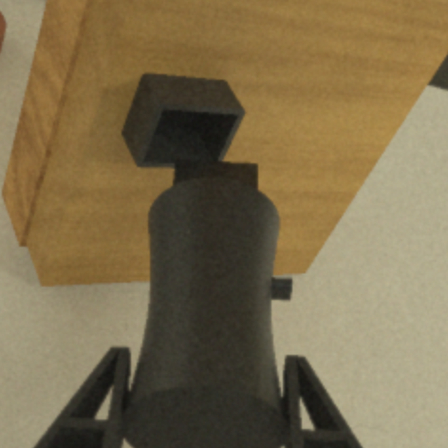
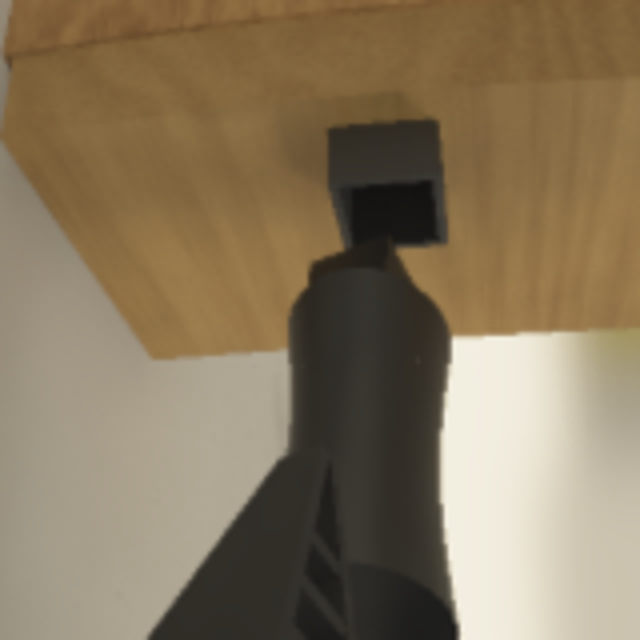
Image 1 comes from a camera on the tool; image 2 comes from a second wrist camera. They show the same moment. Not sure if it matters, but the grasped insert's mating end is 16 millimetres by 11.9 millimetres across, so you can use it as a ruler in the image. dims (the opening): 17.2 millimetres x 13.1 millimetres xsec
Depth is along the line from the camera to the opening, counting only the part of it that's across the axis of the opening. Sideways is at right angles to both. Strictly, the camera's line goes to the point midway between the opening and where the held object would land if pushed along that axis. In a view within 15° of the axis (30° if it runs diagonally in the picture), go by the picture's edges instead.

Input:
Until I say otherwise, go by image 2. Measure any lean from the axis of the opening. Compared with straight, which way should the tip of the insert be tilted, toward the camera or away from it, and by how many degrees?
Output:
Toward the camera, 25°

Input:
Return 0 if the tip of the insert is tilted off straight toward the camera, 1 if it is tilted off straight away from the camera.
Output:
1

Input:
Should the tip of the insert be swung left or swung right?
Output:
It should be swung left.

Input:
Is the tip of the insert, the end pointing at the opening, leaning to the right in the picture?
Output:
Yes

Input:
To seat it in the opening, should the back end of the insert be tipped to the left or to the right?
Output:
right

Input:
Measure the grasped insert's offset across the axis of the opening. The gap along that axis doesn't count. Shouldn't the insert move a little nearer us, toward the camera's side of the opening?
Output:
Yes

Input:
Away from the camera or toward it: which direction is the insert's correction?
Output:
Toward the camera.

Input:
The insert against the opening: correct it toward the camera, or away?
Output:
toward the camera

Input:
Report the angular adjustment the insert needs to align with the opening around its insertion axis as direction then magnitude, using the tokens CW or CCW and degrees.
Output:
CW 19

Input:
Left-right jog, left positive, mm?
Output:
-2.9 mm

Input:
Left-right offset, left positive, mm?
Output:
2.9 mm
